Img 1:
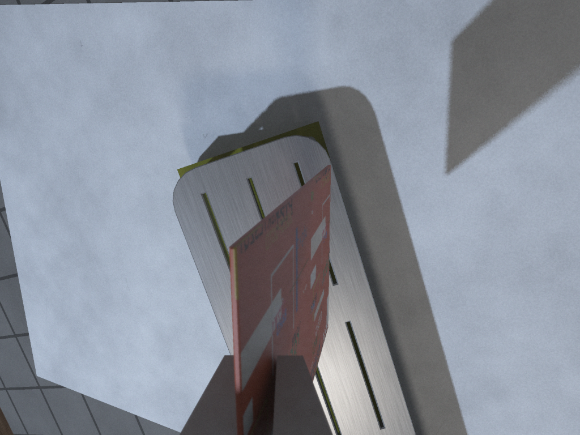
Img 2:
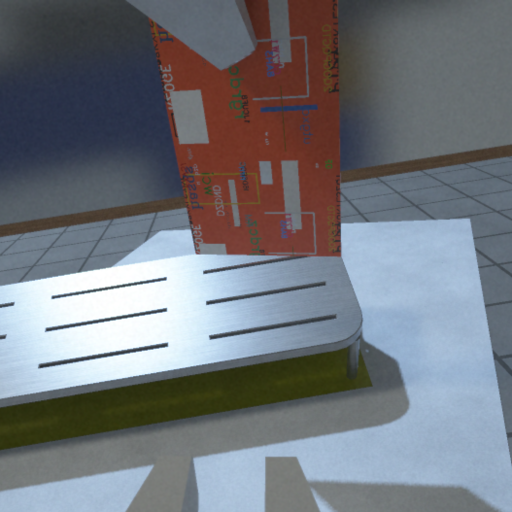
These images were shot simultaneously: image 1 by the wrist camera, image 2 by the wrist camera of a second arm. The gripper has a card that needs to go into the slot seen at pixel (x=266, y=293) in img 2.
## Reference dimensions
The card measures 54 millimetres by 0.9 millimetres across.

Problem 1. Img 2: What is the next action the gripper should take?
Tilt the card's rear end 12.2° toward the viewer, pivoting on its leading end. Twist it 18.4° anticlockwise, as seen from its rear end. Move the card 1.7 mm to the left and 21.9 mm away from the viewer. Then guide it straight in.
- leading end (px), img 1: (328, 249)
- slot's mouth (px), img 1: (270, 239)
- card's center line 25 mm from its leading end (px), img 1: (315, 277)
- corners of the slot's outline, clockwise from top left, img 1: (248, 180), (251, 179), (292, 295), (288, 296)
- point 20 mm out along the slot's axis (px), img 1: (268, 252)
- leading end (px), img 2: (266, 255)
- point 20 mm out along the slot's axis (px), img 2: (262, 261)
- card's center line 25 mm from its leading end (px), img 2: (259, 191)
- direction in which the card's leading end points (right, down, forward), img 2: [0.11, 0.82, 0.57]
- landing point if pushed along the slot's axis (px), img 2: (274, 329)
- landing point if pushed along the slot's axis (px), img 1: (320, 223)
